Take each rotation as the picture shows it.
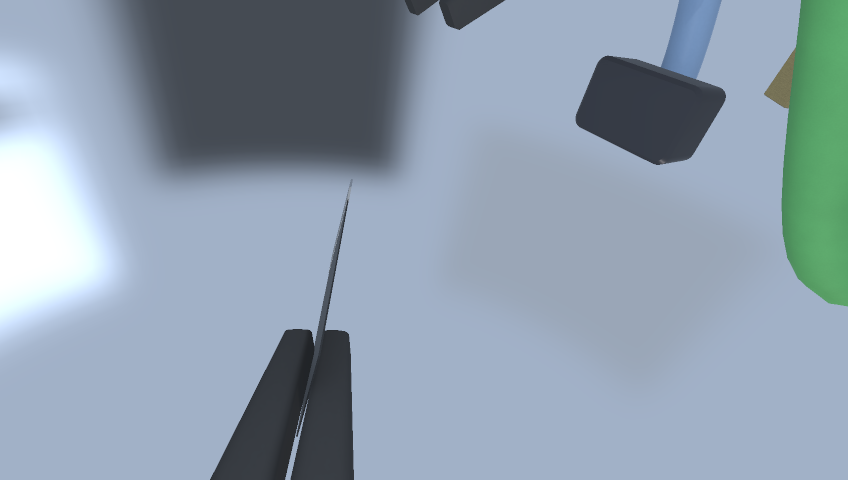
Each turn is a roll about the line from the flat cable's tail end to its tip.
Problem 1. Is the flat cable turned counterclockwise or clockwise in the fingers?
Clockwise

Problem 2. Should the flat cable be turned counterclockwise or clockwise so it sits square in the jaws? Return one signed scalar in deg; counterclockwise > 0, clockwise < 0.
+15
